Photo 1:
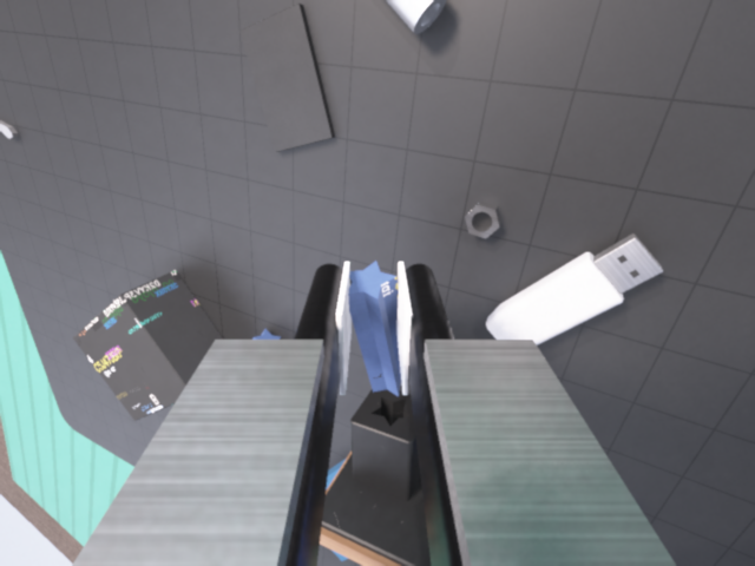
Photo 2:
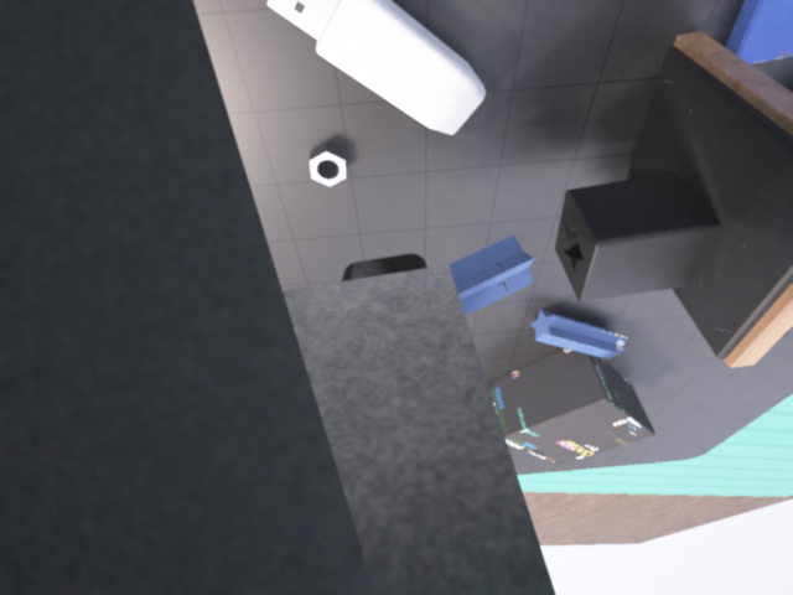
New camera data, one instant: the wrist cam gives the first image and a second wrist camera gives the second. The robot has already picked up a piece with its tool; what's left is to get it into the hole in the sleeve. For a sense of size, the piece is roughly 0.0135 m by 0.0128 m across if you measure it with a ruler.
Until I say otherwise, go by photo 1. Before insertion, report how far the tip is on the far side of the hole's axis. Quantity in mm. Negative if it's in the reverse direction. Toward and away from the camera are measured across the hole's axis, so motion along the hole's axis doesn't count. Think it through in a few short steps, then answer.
Photo 1: tip at (390, 378), hole at (392, 410)
Photo 2: tip at (519, 259), hole at (572, 246)
Let g be the gap along the axis, d the offset away from photo 1's camera, and s the offset to the right in photo 1
s ≈ -0.8 mm
In photo 1 it looks 9.7 mm out along the axis: 0.73 g + 0.68 d = 9.7
In photo 2 it looks 13.0 mm out along the axis: 0.94 g + 0.3 d - 0.14 s = 13.0
Solving: g = 13.9 mm, d = -0.7 mm
Answer: -0.7

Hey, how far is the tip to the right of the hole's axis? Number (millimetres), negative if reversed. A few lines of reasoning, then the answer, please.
Tip at (390, 378), hole at (392, 410)
Gap along the axis ≈ 13.8 mm
Pushed straight in, it lands at (389, 411)
Its miss has a component of 2.5 px to the left
Scale that way ≈ 2.96 px/mm
Offset = 2.5 / 2.96 = 0.8 mm
Answer: -0.8

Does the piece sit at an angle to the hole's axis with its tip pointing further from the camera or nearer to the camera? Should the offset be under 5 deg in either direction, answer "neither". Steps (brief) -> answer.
If it were straight, the piece would be seen about 51° from end-on
It's seen about 32° from end-on
Its back end leans 51 - 32 = 19° nearer to the camera, so its tip points further from the camera
Answer: further

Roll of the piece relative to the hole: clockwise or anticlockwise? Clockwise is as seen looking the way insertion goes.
anticlockwise

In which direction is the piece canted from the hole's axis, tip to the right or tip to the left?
right

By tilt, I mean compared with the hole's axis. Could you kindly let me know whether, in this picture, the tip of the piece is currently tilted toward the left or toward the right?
The tip is tilted toward the right.

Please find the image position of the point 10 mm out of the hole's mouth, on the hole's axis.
(392, 386)

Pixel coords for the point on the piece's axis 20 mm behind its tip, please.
(381, 341)

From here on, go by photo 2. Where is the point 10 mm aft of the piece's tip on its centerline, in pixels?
(486, 274)

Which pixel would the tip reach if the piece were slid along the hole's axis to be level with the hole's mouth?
(573, 250)
